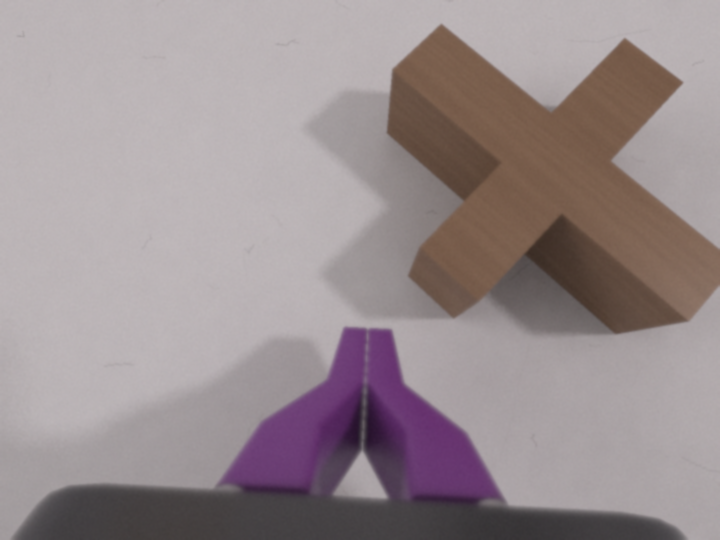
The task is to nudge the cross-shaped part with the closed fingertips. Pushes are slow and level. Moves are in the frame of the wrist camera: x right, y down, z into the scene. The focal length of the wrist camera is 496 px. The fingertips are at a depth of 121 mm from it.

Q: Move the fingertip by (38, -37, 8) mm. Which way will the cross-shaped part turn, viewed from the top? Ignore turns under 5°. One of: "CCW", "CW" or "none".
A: none

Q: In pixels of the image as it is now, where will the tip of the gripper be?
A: (512, 214)

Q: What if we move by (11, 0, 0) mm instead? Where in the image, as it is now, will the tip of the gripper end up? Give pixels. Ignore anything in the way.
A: (410, 362)
